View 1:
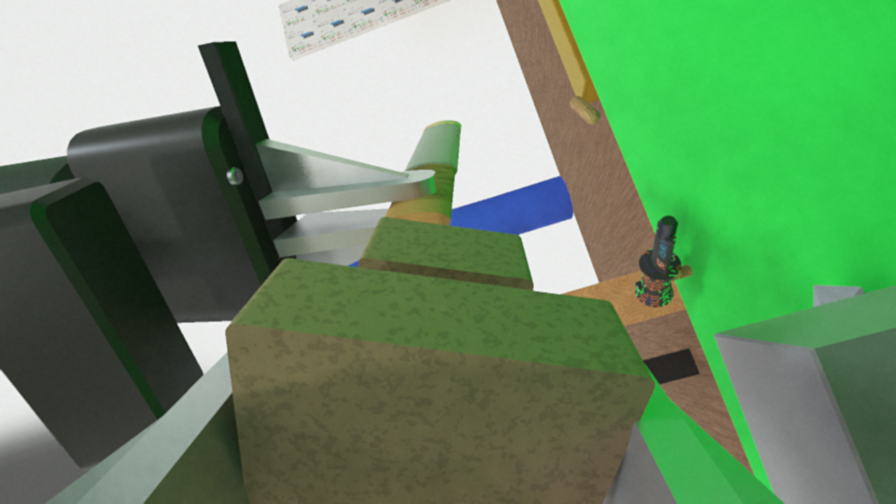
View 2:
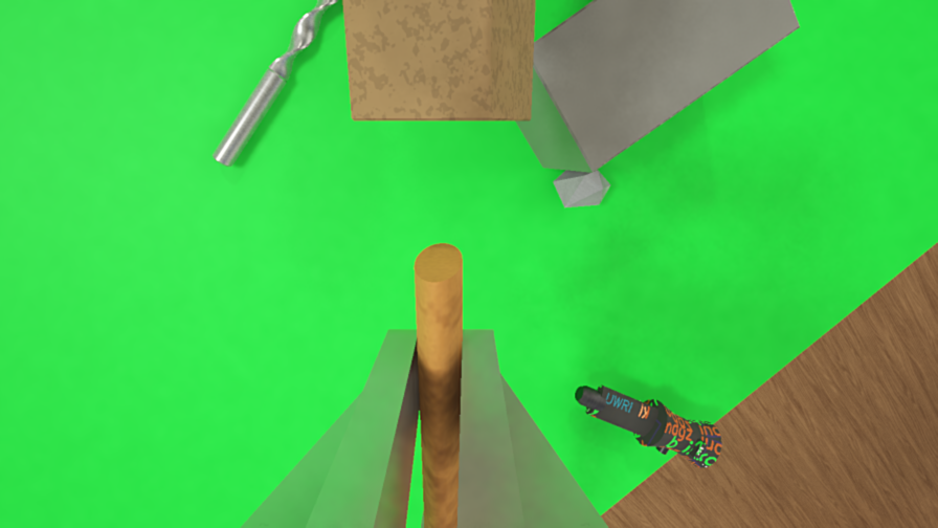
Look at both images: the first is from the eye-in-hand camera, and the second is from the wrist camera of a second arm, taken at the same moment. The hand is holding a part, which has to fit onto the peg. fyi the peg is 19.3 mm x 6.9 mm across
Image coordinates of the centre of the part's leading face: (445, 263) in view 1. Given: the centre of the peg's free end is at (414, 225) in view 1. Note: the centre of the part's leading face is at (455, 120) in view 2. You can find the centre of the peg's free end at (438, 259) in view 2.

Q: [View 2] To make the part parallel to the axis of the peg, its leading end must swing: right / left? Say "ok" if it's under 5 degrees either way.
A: ok

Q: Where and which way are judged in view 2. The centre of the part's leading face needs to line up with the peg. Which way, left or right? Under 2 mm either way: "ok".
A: left

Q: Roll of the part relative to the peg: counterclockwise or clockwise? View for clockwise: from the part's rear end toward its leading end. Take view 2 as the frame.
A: clockwise

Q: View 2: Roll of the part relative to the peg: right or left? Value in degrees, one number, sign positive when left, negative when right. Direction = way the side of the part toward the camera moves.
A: 17

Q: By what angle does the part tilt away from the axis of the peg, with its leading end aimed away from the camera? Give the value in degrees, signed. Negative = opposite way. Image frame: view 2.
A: 0

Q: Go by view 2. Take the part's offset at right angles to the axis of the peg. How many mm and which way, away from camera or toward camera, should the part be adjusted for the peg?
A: 8.7 mm toward the camera.

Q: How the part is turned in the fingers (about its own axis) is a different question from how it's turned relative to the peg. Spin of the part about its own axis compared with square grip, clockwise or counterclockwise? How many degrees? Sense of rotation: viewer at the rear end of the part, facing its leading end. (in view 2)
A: 8 degrees clockwise

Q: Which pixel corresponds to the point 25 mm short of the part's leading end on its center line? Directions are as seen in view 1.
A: (439, 331)

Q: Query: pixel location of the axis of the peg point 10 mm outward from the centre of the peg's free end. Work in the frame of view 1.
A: (410, 241)

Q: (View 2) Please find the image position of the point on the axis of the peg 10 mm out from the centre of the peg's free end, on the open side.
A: (437, 191)

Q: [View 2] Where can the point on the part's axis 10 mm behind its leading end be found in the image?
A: (454, 48)

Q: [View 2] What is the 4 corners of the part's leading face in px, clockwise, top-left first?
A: (347, 120), (488, 120), (532, 121), (434, 121)

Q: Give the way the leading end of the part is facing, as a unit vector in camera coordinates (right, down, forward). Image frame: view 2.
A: [0.00, 0.95, 0.30]

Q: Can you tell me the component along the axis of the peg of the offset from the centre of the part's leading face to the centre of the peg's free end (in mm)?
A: 19.4

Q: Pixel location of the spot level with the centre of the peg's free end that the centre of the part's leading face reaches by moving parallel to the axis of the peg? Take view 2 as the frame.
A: (456, 244)

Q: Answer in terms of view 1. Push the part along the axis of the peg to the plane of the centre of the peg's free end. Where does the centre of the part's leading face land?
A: (449, 228)

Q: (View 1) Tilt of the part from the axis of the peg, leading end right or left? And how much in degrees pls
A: 0 degrees
